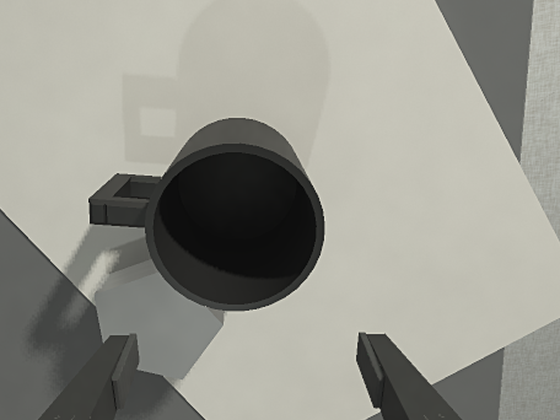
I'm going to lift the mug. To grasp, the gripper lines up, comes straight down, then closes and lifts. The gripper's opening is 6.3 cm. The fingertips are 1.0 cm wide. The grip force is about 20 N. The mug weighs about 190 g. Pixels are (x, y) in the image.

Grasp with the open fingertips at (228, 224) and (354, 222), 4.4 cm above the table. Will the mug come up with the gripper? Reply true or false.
true
